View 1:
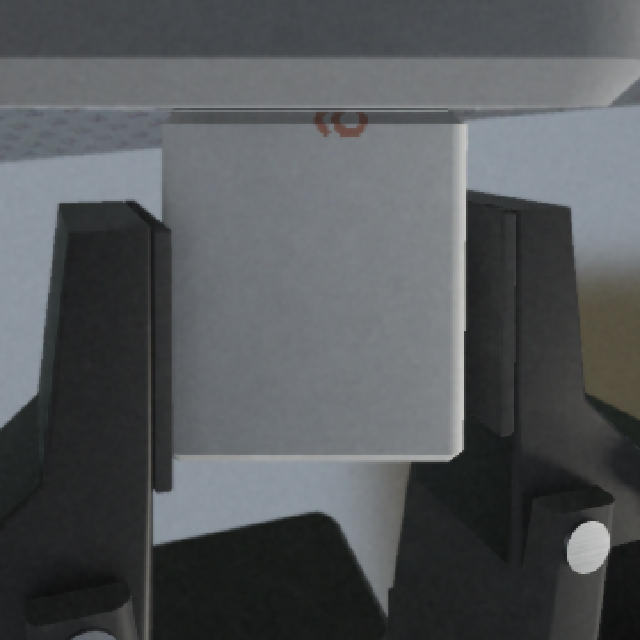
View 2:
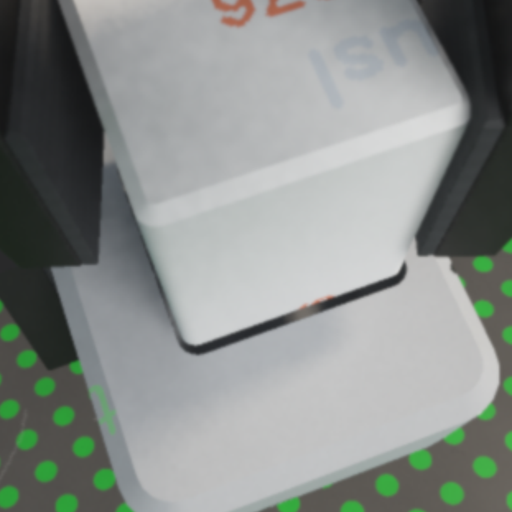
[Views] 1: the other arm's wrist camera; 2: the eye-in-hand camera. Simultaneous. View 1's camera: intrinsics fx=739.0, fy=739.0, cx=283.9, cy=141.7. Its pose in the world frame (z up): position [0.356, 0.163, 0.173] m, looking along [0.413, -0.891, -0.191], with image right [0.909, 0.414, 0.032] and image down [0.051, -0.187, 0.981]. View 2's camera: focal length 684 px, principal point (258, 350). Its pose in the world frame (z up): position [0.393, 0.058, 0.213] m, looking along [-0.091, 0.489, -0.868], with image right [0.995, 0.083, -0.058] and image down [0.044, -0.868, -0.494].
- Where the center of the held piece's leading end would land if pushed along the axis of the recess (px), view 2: (256, 215)
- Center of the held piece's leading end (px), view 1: (309, 111)
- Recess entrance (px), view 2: (258, 215)
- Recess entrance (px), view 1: (310, 109)
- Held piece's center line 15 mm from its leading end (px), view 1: (308, 277)
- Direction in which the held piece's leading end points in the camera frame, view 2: [0.01, 0.29, 0.96]
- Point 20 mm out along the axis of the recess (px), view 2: (255, 92)
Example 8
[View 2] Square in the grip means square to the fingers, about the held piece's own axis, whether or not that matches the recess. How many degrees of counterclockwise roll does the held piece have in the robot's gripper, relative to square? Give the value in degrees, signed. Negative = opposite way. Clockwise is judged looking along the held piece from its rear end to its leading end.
+19
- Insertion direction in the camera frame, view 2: [0.01, 0.29, 0.96]
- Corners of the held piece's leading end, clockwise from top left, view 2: (129, 162), (313, 102), (390, 269), (193, 339)
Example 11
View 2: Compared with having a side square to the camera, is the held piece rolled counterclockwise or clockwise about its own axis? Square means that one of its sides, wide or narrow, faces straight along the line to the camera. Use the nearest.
Counterclockwise
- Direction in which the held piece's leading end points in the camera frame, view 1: [0.00, -1.00, -0.04]
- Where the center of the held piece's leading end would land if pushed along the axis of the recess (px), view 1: (309, 109)
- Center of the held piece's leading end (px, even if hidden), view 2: (256, 214)
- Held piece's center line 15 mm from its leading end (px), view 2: (254, 129)
